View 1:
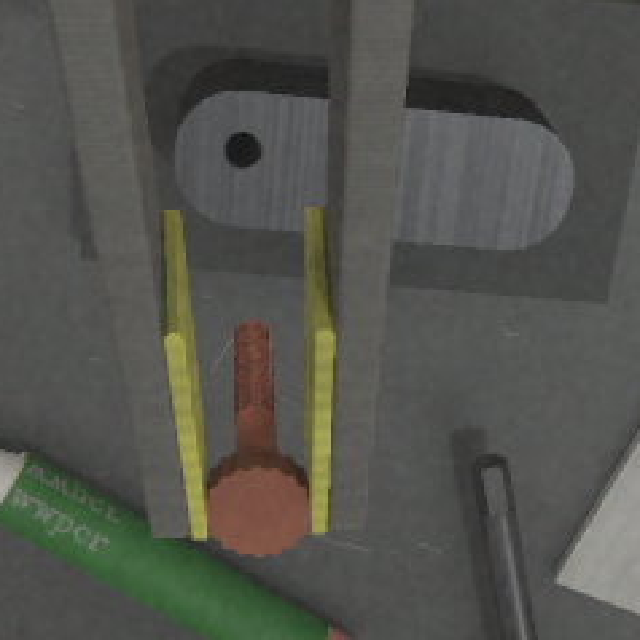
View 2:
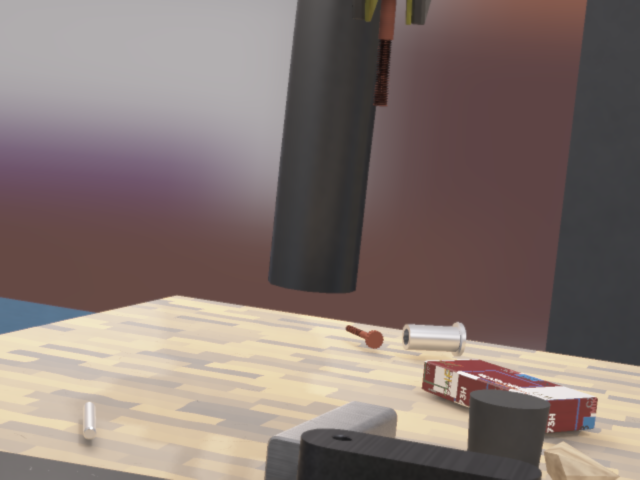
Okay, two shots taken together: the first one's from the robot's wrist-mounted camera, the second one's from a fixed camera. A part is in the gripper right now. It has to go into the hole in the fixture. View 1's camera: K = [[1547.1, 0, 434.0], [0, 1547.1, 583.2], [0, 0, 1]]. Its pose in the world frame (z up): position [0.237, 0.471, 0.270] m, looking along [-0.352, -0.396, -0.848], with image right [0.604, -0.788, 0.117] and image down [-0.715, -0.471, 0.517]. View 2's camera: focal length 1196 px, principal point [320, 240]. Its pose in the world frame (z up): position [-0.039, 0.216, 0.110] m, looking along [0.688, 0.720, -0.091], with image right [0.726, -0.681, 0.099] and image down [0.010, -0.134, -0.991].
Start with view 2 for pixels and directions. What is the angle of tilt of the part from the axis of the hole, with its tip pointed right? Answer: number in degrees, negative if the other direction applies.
+1

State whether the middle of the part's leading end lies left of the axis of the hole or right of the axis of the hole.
Right

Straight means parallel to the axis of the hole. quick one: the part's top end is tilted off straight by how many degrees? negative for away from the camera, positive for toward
+6°

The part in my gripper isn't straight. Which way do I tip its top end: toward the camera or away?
Away from the camera.

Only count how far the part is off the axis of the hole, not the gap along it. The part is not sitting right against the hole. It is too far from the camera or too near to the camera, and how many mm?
Too far from the camera, by 5 mm.

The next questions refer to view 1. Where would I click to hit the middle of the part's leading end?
[252, 336]

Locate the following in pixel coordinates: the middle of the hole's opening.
[243, 150]

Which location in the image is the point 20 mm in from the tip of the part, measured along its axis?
[255, 438]

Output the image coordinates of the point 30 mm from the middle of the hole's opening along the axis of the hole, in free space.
[245, 212]

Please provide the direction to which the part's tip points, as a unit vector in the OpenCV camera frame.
[-0.11, -0.60, 0.79]

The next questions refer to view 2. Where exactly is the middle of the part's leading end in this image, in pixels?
[380, 105]

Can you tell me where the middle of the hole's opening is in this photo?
[342, 438]

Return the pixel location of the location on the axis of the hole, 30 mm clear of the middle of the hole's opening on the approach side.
[354, 325]

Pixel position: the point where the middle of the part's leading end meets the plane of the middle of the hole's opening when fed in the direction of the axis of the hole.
[346, 433]

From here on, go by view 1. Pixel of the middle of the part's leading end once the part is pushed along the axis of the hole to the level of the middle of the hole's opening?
[242, 116]

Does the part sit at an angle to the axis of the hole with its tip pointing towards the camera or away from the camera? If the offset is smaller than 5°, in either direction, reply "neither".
Towards

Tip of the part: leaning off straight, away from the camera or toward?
Toward
